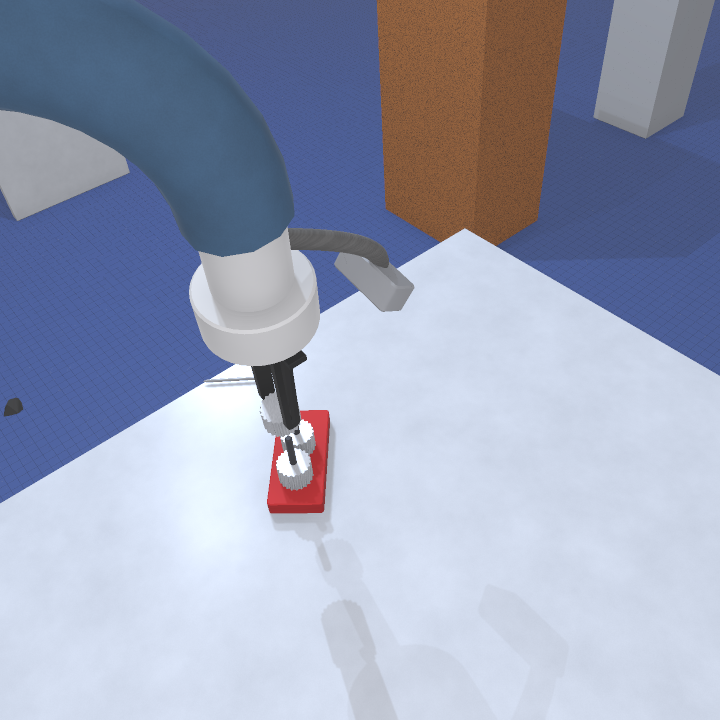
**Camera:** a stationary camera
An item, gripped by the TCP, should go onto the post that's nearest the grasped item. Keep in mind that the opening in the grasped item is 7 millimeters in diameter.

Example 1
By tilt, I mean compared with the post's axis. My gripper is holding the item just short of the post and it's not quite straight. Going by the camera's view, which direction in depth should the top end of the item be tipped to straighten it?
Away from the camera

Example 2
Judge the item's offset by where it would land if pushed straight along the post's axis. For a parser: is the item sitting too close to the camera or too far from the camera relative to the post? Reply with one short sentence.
It is too close to the camera.

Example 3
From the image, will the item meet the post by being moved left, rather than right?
No

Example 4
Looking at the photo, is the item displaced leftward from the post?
Yes

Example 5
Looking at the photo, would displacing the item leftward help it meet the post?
No
